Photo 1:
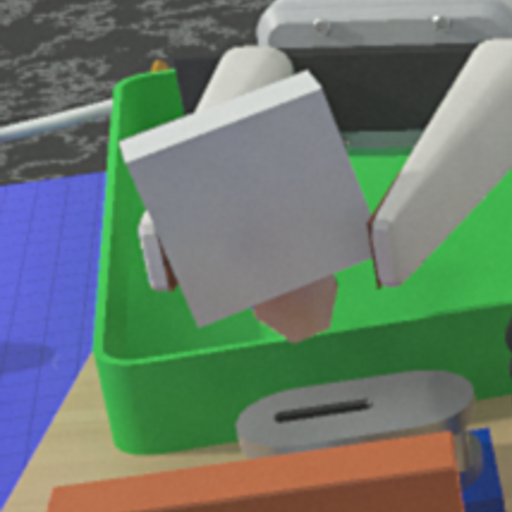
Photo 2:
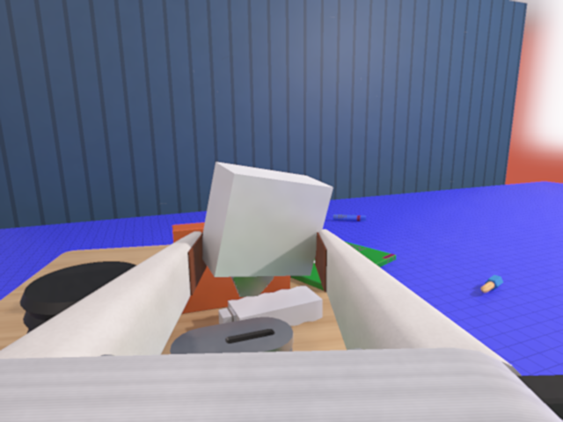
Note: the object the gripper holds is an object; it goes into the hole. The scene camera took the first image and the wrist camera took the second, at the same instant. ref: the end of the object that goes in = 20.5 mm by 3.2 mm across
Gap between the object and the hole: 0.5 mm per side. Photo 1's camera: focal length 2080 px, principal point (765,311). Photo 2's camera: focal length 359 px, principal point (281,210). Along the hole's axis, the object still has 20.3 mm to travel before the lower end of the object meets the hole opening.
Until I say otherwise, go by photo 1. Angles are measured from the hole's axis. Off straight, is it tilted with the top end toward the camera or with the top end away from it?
Top away

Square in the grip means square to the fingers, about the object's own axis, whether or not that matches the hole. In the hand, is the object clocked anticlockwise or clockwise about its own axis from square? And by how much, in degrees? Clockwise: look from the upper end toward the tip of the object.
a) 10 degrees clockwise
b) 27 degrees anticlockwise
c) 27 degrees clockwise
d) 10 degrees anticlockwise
b

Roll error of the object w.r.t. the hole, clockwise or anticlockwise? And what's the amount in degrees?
Anticlockwise, 9 degrees

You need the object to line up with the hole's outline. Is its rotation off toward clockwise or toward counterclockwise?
It's off toward counterclockwise.

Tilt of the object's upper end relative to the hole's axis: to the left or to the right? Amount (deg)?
Left, 12 degrees

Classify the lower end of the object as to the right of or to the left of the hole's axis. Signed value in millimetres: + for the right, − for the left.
0.1

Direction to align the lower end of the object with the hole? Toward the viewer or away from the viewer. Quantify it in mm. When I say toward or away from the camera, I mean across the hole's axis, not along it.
Toward, 0.1 mm
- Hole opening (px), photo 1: (323,410)
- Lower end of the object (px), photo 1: (311,335)
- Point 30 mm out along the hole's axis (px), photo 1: (304,298)
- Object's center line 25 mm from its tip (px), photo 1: (271,240)
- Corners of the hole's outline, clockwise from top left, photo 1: (278,413), (368,399), (368,407), (278,421)
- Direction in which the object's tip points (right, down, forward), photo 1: [0.28, 0.88, 0.38]
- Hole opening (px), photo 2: (250,335)
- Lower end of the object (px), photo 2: (248,295)
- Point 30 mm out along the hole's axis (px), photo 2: (248,275)
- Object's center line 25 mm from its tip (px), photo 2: (259,245)
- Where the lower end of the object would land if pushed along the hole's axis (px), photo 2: (250,336)
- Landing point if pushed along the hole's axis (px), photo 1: (324,410)

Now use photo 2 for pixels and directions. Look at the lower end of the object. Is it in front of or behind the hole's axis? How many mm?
In front, 0.1 mm
